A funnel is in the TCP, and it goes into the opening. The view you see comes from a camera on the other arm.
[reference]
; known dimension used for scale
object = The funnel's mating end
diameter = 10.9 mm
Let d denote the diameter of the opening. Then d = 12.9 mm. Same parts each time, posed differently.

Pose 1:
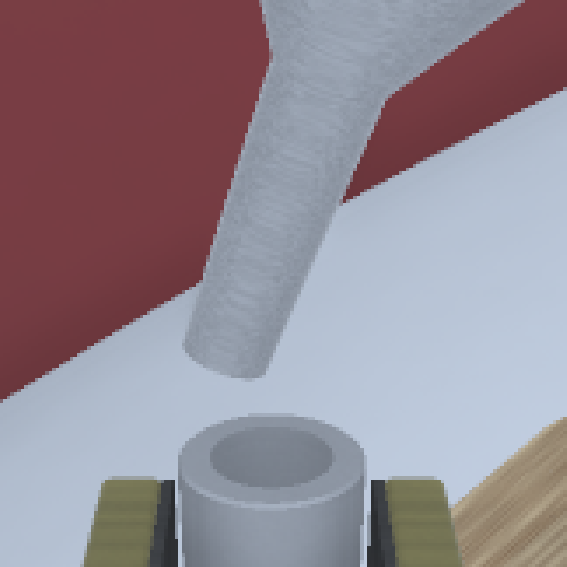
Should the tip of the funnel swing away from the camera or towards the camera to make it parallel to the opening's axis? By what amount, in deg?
1° away
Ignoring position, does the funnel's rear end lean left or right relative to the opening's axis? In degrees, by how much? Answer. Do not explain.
20° right
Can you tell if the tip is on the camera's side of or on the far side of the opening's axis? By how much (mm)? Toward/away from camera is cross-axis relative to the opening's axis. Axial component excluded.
0.4 mm to the camera's side
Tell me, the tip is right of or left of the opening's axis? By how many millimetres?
4.6 mm left
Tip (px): (224, 356)
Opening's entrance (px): (271, 455)
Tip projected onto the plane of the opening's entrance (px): (227, 458)

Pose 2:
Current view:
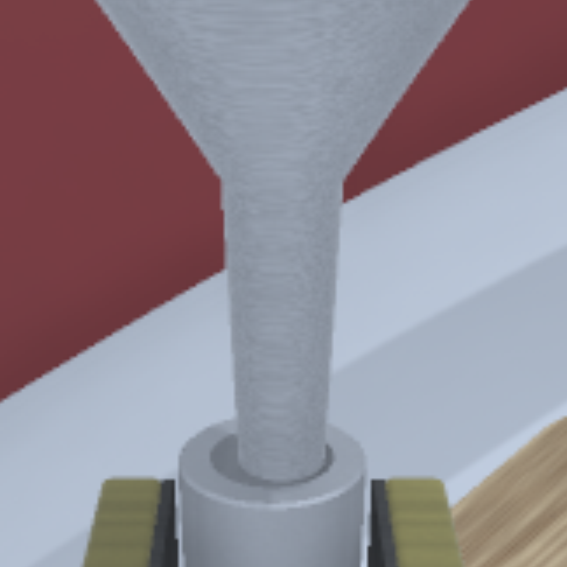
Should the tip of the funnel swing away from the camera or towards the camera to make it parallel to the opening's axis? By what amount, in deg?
1° towards
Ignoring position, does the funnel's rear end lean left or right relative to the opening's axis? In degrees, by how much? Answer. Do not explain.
0°
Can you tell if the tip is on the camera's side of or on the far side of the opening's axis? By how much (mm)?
2.5 mm to the camera's side
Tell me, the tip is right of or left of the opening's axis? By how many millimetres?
1.0 mm right
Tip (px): (281, 458)
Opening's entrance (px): (271, 455)
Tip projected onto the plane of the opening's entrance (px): (281, 467)

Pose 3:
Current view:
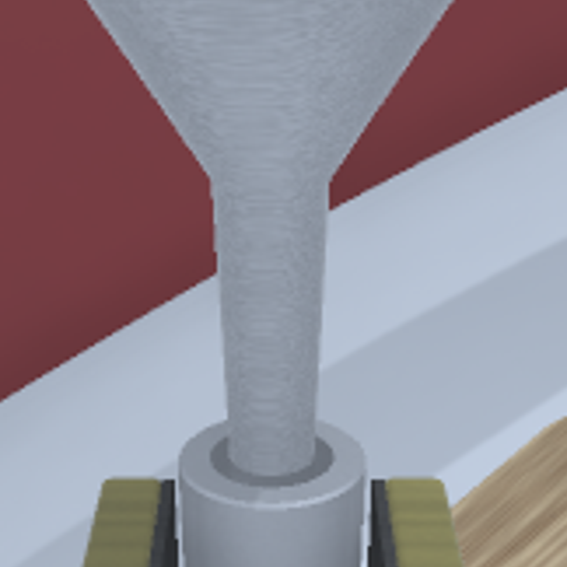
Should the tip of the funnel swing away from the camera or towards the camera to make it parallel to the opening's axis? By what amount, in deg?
0°
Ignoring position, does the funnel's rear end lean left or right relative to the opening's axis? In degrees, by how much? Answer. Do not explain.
0°
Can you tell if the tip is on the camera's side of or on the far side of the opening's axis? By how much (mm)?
0.0 mm
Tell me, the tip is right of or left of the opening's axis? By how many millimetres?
0.0 mm
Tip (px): (271, 454)
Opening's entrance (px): (271, 455)
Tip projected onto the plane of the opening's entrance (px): (271, 455)

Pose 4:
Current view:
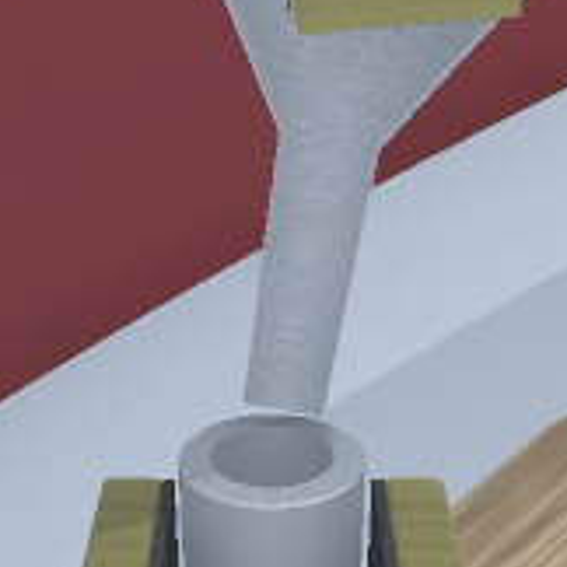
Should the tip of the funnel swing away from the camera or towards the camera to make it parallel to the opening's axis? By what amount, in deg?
24° away
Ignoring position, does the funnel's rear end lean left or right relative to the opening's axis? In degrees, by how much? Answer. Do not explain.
10° right
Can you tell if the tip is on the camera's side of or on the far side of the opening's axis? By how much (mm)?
6.6 mm to the far side
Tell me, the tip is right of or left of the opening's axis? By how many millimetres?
1.2 mm right
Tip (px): (282, 408)
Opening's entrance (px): (271, 455)
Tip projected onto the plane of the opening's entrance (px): (282, 425)
